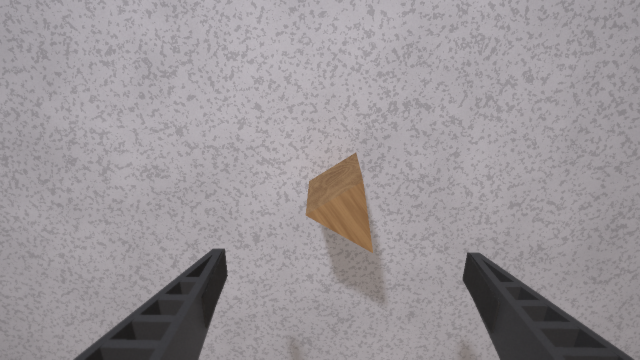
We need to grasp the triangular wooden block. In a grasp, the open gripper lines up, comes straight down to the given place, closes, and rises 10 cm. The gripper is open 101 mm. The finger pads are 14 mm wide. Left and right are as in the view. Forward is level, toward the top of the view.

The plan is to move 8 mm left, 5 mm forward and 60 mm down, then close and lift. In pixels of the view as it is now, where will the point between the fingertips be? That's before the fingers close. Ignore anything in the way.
(325, 194)

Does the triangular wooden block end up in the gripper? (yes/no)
yes

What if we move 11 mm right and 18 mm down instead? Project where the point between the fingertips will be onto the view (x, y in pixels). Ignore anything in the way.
(366, 241)

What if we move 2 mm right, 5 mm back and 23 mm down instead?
(346, 245)
